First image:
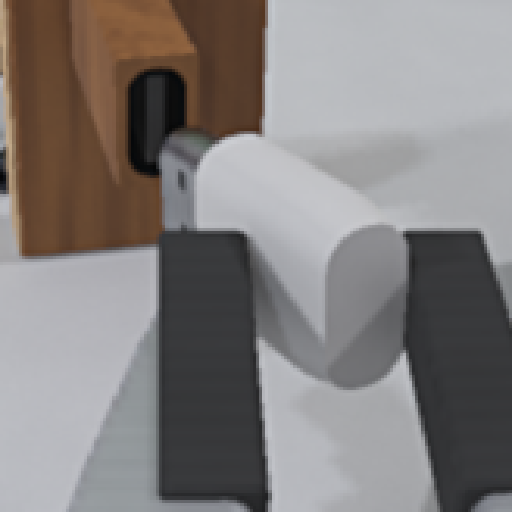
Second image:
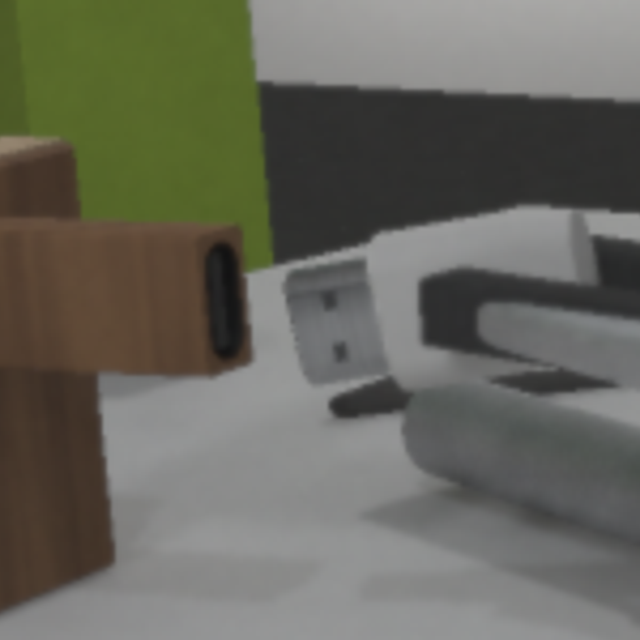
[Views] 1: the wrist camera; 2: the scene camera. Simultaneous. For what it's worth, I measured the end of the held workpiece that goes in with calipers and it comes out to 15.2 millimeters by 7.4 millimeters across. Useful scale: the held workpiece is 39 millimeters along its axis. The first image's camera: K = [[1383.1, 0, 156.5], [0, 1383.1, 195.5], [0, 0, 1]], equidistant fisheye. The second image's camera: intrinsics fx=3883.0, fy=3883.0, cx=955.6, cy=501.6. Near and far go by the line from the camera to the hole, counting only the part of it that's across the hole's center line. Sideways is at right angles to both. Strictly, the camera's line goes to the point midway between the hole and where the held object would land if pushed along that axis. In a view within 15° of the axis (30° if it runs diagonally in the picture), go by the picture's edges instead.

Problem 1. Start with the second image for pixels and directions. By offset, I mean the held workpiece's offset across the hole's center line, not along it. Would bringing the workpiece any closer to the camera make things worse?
No
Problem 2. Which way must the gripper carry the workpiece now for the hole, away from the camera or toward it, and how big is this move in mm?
Toward the camera, 2.7 mm.
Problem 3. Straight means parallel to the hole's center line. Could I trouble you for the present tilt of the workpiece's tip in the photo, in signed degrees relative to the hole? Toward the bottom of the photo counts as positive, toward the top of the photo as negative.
+11°
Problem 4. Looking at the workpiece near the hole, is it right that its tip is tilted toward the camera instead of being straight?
Yes
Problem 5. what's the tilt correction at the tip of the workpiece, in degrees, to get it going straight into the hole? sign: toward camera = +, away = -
-13°
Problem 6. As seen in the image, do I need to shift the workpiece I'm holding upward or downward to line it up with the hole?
upward
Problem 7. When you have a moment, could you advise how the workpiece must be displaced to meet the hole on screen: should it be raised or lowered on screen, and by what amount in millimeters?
Raised, 3.1 mm
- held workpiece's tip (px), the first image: [189, 185]
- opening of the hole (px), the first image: [157, 122]
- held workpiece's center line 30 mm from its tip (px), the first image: [321, 277]
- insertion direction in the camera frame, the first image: [-0.20, -0.50, 0.85]
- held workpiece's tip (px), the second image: [302, 328]
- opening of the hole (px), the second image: [224, 301]
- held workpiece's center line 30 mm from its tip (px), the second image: [524, 290]
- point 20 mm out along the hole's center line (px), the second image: [357, 306]
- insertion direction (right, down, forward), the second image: [-0.92, -0.05, 0.40]
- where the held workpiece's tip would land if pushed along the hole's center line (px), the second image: [235, 325]
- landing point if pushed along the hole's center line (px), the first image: [172, 146]
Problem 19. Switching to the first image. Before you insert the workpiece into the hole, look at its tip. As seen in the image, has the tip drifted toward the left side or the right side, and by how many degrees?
The left side, 17 degrees
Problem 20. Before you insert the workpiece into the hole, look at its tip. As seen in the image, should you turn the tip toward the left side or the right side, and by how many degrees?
The right side, 17 degrees
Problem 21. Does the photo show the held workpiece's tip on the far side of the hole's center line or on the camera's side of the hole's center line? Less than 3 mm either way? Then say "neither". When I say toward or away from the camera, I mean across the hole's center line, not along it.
far side
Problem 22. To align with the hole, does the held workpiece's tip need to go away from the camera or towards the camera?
towards
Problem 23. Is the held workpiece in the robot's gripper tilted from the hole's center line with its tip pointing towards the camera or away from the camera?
away
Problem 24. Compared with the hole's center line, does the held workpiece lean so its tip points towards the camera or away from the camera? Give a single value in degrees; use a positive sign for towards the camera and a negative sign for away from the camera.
-3
